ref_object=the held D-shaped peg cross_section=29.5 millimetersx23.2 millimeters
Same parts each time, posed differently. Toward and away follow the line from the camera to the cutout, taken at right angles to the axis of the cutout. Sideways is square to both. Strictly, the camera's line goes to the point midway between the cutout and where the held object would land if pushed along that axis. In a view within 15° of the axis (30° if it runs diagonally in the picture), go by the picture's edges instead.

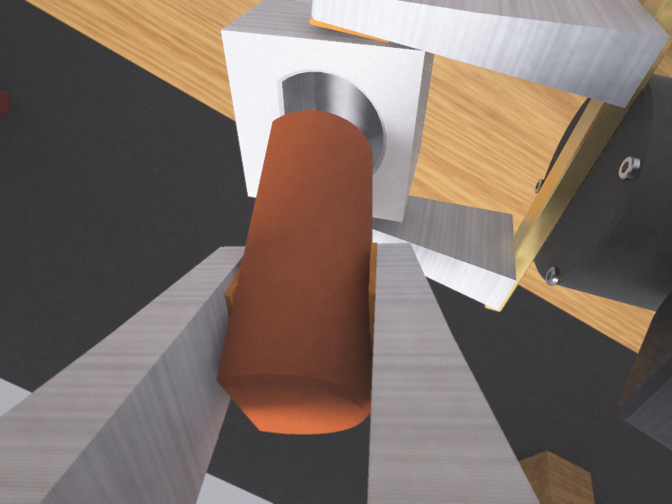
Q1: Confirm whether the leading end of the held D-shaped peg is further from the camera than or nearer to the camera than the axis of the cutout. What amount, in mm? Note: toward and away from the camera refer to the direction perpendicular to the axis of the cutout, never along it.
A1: 1.9 mm further

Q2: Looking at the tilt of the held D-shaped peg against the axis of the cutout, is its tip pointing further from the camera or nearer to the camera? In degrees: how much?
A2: 4° nearer

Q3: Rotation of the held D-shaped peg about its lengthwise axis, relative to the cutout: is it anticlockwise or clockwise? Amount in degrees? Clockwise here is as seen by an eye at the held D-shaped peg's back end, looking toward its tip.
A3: 4° anticlockwise

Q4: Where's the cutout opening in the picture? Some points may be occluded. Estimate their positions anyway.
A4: [321, 136]

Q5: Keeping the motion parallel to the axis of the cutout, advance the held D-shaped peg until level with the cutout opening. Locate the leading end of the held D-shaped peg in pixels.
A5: [322, 144]

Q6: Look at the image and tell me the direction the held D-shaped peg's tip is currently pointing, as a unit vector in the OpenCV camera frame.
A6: [0.04, -0.80, 0.59]

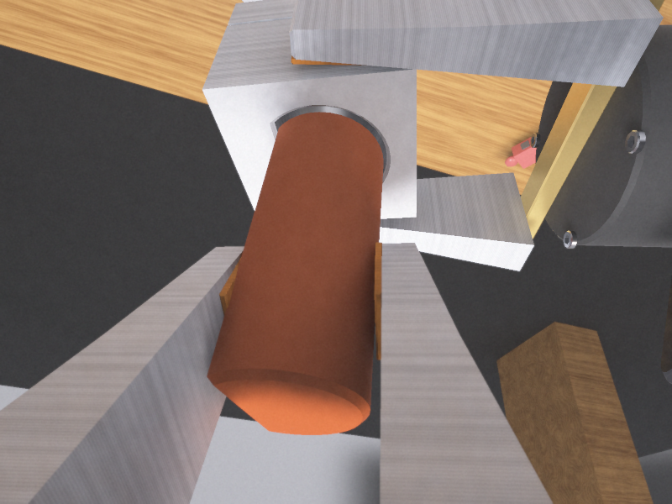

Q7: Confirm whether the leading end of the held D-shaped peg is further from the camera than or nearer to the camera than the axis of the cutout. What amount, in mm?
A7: 2.1 mm nearer

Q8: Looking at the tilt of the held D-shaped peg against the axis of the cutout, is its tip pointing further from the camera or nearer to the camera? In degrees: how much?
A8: 1° further

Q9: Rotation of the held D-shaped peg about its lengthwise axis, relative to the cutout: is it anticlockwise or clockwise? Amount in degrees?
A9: 7° anticlockwise

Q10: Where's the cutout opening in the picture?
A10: [324, 162]

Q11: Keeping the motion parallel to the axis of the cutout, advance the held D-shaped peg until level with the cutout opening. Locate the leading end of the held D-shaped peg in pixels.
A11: [326, 156]

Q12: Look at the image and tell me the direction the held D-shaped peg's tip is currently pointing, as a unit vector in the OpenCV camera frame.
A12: [0.09, -0.79, 0.61]

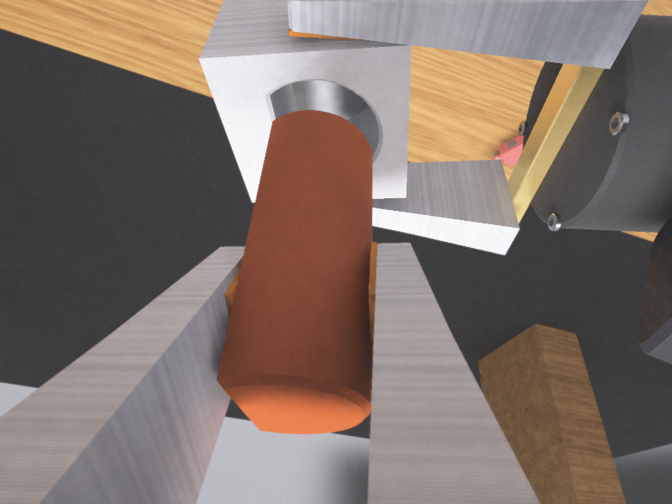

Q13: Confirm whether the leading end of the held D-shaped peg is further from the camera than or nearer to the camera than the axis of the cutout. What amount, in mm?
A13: 0.0 mm

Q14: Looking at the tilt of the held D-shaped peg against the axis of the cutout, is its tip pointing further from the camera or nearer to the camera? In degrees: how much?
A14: 0°

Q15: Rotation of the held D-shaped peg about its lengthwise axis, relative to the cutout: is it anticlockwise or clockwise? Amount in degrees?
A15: 0°

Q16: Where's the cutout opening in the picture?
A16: [317, 138]

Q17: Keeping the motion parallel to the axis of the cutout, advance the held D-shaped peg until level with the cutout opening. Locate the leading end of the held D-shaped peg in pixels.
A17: [317, 138]

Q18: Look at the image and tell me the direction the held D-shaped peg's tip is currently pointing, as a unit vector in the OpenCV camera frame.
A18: [0.04, -0.80, 0.59]

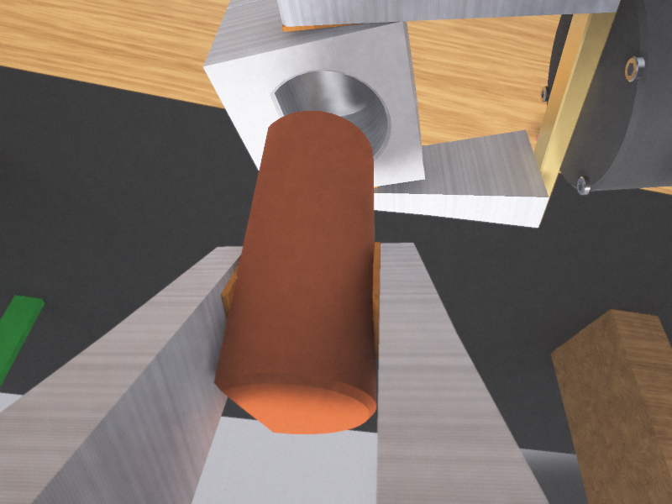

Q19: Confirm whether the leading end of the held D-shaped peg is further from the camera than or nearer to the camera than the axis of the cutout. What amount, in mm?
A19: 0.8 mm further

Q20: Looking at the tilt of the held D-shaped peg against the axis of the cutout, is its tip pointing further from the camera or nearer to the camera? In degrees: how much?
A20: 0°

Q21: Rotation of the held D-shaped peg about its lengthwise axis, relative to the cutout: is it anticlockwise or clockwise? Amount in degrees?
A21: 1° clockwise

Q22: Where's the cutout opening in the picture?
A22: [326, 129]

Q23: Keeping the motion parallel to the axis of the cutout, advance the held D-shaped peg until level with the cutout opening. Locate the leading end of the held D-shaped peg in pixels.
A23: [319, 130]

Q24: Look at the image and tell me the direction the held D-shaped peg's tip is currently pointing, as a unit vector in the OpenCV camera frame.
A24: [0.03, -0.80, 0.60]

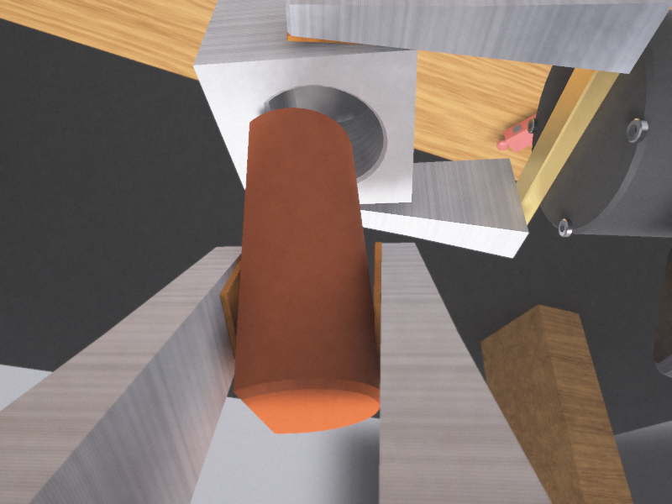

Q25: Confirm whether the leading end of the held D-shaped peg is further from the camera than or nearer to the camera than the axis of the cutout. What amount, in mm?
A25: 2.0 mm further

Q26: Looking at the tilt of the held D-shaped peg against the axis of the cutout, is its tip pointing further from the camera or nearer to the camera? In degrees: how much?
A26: 2° further

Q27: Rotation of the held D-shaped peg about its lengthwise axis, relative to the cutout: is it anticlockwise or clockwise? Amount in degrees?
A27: 0°

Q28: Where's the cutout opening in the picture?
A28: [318, 144]

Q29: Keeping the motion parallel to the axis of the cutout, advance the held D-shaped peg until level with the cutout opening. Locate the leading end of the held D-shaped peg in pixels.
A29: [295, 146]

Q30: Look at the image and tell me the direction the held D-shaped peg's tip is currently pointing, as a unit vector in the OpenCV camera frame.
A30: [-0.08, -0.82, 0.56]

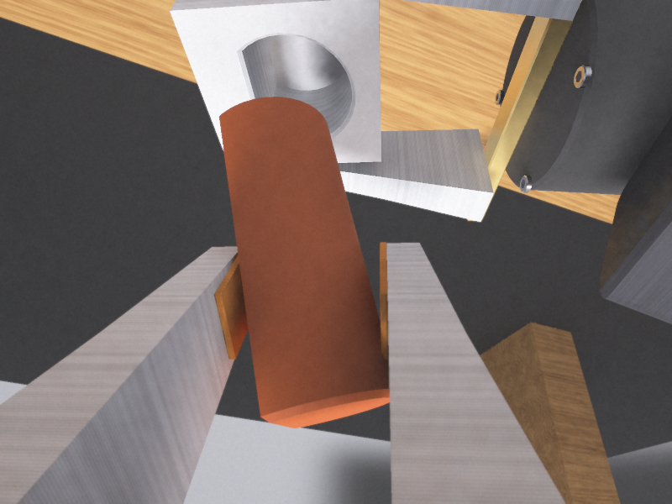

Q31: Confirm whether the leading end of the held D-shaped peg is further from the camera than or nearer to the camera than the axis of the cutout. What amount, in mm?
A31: 0.3 mm nearer

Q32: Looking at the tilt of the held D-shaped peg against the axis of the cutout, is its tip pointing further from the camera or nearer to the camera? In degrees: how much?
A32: 7° nearer

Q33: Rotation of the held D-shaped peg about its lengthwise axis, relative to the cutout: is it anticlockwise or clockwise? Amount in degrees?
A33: 0°

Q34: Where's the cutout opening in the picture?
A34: [290, 97]

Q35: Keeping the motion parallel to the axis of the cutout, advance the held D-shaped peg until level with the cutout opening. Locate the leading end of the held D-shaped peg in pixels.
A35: [278, 92]

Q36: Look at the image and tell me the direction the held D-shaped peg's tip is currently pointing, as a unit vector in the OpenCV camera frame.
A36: [-0.22, -0.89, 0.41]

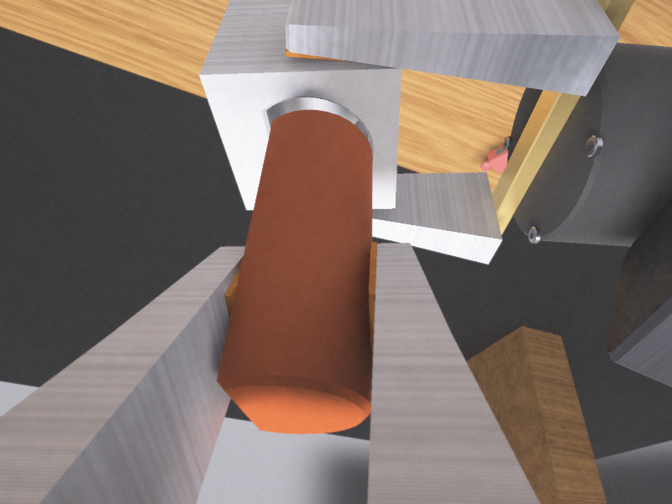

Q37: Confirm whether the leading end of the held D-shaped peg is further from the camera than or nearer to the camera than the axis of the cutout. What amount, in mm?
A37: 6.1 mm nearer

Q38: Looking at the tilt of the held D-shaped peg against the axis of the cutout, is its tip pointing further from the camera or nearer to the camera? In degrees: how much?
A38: 0°

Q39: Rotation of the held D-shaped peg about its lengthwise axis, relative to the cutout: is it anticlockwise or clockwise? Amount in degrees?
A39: 2° anticlockwise

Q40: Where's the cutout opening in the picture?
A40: [311, 151]

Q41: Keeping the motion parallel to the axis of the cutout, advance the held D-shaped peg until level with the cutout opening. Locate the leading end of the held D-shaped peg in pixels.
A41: [317, 134]

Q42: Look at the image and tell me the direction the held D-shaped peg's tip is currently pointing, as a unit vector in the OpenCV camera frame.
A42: [0.04, -0.81, 0.59]
